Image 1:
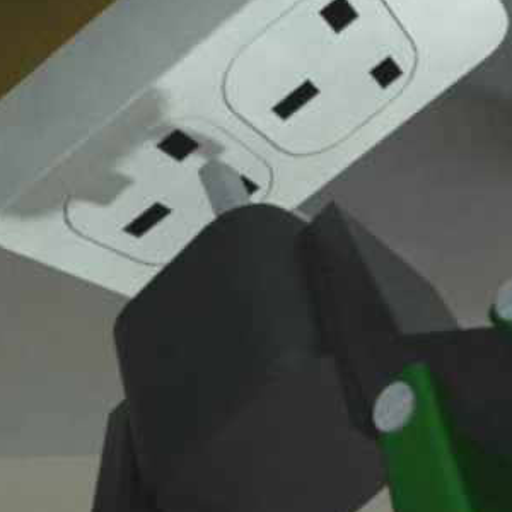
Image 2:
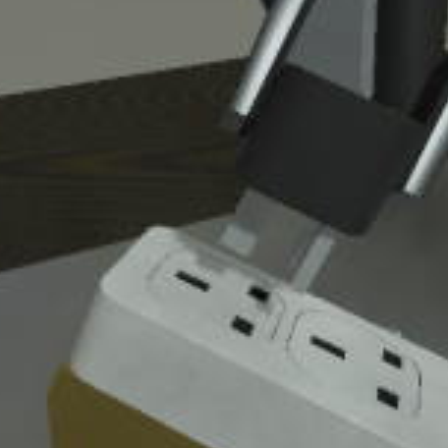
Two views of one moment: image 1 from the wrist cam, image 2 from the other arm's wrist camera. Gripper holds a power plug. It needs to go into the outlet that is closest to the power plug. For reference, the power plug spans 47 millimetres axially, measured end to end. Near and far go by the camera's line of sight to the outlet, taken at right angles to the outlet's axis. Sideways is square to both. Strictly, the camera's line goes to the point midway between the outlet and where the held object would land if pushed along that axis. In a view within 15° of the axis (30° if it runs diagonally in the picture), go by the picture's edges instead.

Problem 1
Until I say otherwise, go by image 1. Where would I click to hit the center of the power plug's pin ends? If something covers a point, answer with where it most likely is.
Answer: (222, 229)

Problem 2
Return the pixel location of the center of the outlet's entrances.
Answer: (175, 197)

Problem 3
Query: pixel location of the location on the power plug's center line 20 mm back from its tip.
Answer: (255, 309)

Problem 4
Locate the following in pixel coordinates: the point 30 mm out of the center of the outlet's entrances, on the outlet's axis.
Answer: (229, 322)

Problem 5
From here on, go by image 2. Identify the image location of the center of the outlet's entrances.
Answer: (218, 293)

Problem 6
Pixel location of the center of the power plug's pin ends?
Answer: (260, 261)

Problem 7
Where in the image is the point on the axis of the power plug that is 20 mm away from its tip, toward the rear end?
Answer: (297, 192)

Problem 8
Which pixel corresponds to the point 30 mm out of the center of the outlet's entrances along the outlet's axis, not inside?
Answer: (265, 195)

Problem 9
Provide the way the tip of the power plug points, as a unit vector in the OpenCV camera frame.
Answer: [-0.40, 0.86, 0.31]

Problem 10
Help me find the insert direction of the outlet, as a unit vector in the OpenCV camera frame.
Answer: [-0.31, 0.83, 0.47]

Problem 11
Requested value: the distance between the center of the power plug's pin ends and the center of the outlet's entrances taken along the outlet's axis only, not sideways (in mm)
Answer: 13.3

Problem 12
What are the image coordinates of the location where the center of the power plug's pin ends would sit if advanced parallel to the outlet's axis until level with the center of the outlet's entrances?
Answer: (239, 303)

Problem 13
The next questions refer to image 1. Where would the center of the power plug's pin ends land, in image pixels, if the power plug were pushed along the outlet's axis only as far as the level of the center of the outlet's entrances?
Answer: (199, 179)

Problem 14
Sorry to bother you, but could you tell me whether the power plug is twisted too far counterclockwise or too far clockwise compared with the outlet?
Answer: Counterclockwise

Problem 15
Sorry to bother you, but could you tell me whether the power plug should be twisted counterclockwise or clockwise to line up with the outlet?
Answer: Clockwise

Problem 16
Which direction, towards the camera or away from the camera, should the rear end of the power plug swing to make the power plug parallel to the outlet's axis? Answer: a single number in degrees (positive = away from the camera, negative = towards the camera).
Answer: 10

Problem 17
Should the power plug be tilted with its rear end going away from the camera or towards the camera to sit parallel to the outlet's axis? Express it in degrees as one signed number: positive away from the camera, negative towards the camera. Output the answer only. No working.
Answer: 10

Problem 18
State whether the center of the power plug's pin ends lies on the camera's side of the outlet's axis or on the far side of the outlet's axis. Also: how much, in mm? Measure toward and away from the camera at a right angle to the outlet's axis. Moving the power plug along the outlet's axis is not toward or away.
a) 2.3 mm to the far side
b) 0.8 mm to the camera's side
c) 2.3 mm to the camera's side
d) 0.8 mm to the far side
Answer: c

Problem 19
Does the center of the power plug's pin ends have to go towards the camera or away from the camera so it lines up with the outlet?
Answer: away

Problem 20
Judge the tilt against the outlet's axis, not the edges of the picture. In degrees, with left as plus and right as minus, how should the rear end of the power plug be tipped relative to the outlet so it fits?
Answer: -2°

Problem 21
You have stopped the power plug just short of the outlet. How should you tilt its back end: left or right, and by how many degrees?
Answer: Right, 2°

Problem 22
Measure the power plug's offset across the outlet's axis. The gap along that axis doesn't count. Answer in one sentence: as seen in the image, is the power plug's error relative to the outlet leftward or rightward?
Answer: Its error is rightward.

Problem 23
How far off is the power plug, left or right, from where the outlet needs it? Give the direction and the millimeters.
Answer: 5.7 mm right
